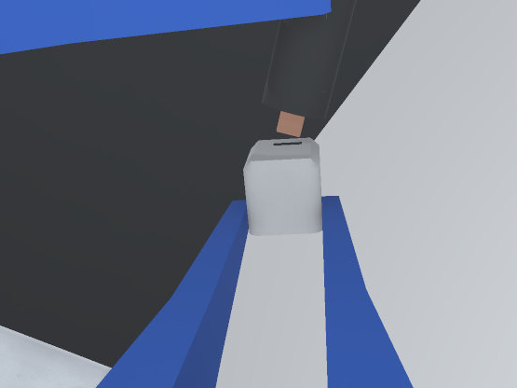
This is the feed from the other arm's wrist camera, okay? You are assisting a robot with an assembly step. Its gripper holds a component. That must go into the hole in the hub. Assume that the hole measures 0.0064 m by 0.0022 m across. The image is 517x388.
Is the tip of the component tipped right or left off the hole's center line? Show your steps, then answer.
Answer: Tip at (288, 133)
20 mm back along its center line: (309, 46)
If it were straight, that would be at (282, 43)
The difference has a component of 27.0 px right
At about 4.54 px/mm, that's 27.0 / 4.54 = 5.9 mm
Its back end leans asin(5.9 / 20) = 17° that way, so its tip points left
So: left

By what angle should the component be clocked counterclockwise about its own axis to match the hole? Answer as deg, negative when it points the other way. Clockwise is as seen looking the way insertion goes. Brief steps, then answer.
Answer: Across its tip, its midline runs from (276, 130) to (299, 136)
Matched to the hole, that would run from (276, 130) to (299, 136)
So it's rolled about 0°
So: 0

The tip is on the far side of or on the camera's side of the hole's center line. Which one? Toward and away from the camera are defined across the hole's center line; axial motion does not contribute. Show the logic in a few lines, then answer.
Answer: Tip at (288, 133), hole at (287, 143)
Gap along the axis ≈ 1.3 mm
Pushed straight in, it lands at (288, 139)
Its miss has a component of 4.2 px away from the camera
Scale that way ≈ 1.03 px/mm
Offset = 4.2 / 1.03 = 4.1 mm
So: far side

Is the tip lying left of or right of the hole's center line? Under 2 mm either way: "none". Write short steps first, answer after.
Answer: Tip at (288, 133), hole at (287, 143)
Gap along the axis ≈ 1.3 mm
Pushed straight in, it lands at (288, 139)
Its miss has a component of 1.1 px right
Scale that way ≈ 4.34 px/mm
Offset = 1.1 / 4.34 = 0.3 mm
So: none

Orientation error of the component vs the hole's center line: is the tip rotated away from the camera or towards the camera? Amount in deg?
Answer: towards, 1 degree

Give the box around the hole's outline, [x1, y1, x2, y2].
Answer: [273, 141, 301, 145]

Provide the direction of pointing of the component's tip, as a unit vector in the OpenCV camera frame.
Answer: [-0.24, 0.90, 0.35]

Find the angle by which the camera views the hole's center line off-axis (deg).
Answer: 76 degrees
